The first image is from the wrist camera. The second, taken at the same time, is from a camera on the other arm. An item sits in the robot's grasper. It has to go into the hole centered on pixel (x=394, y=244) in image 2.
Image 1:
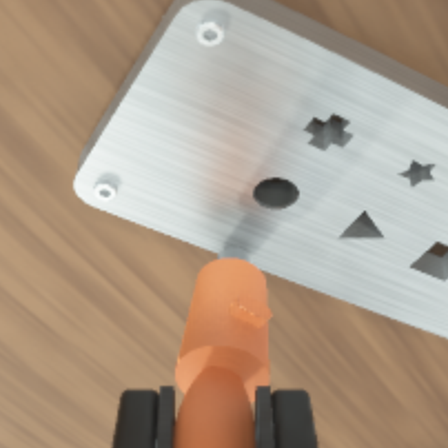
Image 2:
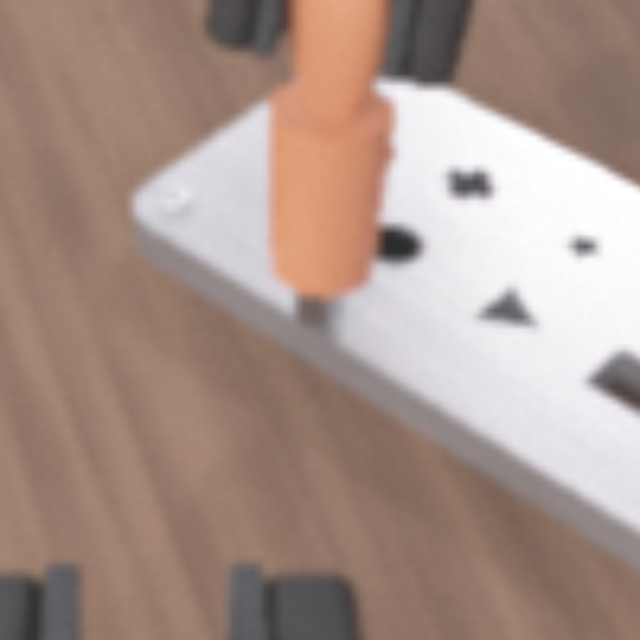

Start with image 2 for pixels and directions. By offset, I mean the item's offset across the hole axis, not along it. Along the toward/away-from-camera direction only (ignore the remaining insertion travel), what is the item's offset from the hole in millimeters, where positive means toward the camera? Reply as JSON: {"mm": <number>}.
{"mm": 15.6}

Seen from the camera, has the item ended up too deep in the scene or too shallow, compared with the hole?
Too shallow

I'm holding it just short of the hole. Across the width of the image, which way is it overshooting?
To the left.

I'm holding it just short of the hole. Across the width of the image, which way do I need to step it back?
To the right.

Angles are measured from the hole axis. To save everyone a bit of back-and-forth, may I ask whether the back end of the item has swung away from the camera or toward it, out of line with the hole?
Away
